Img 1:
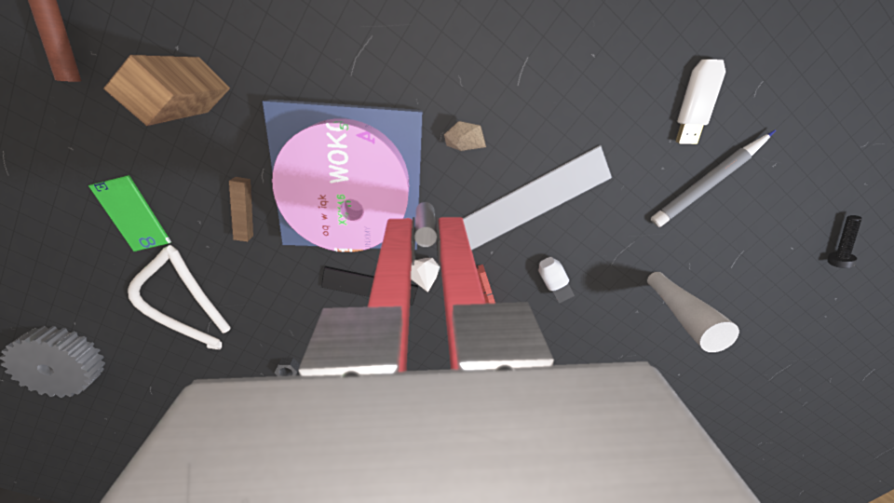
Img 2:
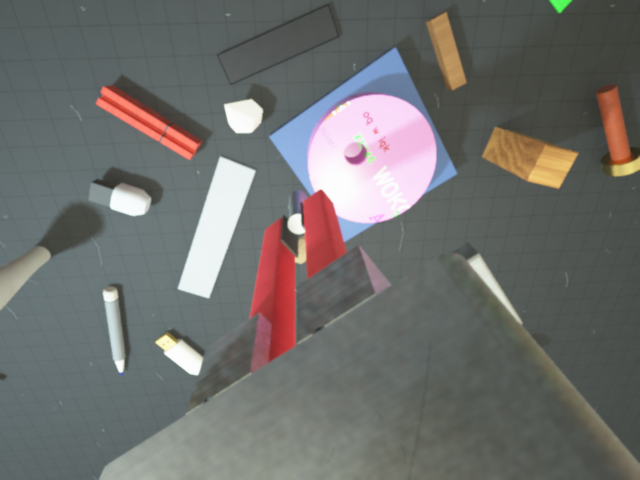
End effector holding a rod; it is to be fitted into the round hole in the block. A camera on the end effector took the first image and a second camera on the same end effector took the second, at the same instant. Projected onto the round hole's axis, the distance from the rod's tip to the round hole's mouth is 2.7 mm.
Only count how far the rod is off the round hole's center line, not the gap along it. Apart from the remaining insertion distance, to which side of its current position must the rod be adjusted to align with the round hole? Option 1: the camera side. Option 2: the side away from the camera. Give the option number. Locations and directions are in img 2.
1

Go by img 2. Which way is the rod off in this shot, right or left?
It's off to the left.

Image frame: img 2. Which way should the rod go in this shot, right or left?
It should go right.
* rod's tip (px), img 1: (425, 210)
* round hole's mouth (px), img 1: (351, 210)
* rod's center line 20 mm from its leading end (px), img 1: (425, 223)
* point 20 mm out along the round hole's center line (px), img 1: (345, 223)
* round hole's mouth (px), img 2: (356, 153)
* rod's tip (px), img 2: (298, 198)
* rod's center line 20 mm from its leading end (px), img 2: (298, 211)
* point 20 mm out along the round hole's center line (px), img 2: (361, 162)
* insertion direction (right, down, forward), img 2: [-0.06, -0.45, 0.89]
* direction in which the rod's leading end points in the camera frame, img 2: [-0.06, -0.45, 0.89]
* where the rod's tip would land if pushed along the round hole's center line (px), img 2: (298, 197)
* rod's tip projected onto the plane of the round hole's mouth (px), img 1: (425, 209)
